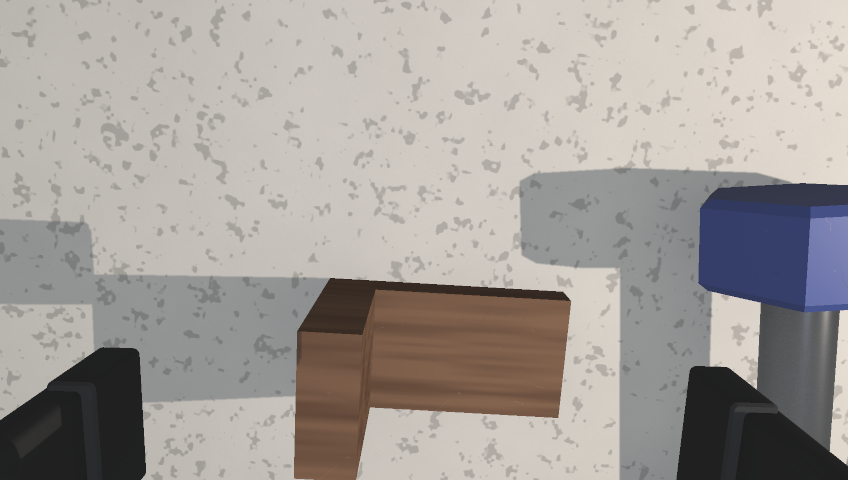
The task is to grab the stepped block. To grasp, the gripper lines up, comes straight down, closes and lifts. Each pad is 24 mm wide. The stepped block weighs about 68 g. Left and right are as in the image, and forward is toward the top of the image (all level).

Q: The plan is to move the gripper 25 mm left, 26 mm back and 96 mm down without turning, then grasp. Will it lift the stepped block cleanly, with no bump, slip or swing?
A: Yes
